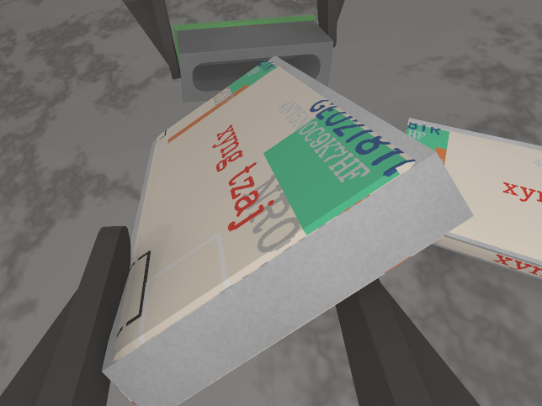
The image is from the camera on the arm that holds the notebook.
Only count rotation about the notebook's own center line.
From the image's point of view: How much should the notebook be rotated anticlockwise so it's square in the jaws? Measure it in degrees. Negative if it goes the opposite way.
-33

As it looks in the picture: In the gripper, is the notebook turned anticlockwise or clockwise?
anticlockwise

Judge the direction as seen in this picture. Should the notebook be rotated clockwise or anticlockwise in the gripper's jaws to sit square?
clockwise
